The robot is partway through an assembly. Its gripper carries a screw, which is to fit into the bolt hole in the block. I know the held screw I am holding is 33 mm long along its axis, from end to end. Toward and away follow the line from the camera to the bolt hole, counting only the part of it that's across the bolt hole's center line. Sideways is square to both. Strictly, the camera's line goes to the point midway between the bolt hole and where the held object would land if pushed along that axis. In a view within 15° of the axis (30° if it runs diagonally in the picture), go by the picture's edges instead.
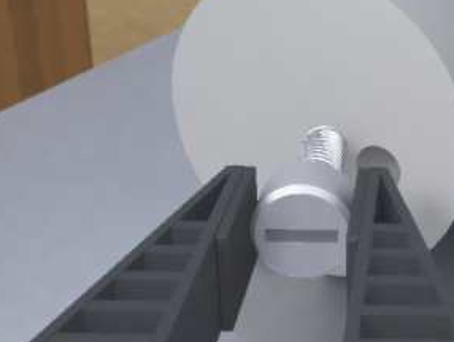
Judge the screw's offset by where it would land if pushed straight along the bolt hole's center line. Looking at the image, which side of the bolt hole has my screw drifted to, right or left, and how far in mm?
Left, 11 mm
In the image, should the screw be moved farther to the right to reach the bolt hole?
Yes
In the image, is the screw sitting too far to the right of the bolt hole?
No
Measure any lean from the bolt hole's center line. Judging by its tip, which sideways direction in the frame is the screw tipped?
Left
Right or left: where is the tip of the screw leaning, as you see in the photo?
left
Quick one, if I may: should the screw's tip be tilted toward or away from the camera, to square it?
Toward
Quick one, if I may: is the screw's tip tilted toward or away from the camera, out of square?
Away
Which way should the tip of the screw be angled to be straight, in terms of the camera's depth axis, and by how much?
Toward the camera, 14°
